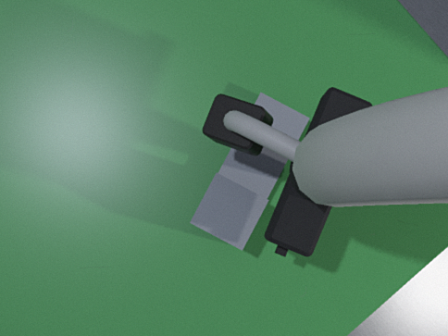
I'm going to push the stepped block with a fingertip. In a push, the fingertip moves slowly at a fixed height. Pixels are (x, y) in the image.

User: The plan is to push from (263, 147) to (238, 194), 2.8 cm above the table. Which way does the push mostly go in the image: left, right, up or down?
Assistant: down

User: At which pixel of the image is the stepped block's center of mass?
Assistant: (240, 190)

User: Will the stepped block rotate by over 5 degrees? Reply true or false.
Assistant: false
